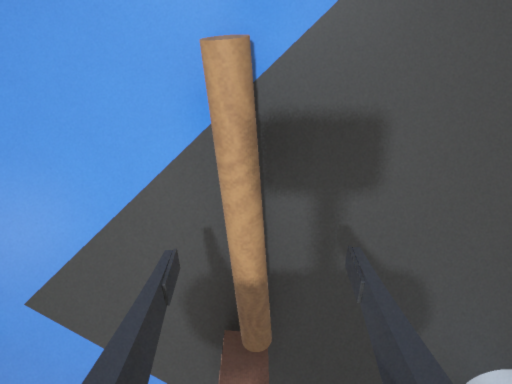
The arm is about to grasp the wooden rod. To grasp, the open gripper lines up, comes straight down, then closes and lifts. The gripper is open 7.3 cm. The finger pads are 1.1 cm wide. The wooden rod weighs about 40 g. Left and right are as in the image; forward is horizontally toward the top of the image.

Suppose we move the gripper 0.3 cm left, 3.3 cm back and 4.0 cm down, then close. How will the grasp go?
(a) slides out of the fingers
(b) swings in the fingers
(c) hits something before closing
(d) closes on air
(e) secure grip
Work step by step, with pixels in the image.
Open fingertips: [194, 256] and [318, 254]
Their height above the table: 1.0 cm
Way in: clear.
The fingers overlap it by 1.1 cm from their tips.
Width at the pads: 2.1 cm
Once gripped, the pads press on it about 5° from head-on.
Weight: about 40 g
Center of mass: [244, 226], 2.1 cm horizontally from the middle of where it's gripped
The pads can hold that.
Answer: e

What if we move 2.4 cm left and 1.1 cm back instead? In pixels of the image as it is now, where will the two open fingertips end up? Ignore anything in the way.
[128, 276] and [289, 274]

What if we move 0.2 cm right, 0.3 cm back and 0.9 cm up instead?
[179, 277] and [354, 274]

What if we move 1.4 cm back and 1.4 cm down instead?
[187, 261] and [335, 259]

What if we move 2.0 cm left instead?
[132, 258] and [299, 255]
